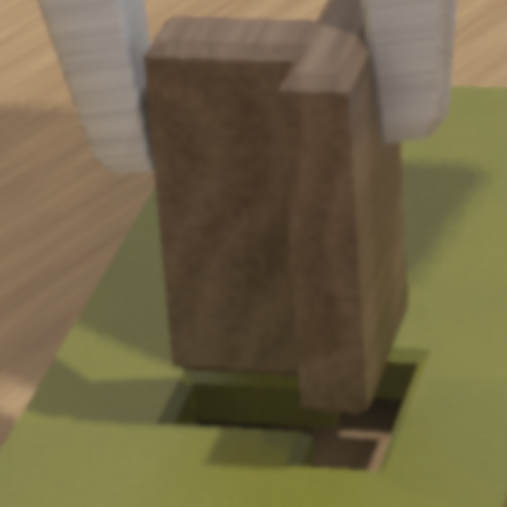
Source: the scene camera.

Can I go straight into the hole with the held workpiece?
Yes. It's lined up and straight, so slide it straight in.
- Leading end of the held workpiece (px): [285, 361]
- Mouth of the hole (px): [288, 401]
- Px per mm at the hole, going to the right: 11.1
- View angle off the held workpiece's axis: 61°
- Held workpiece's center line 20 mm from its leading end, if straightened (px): [270, 160]
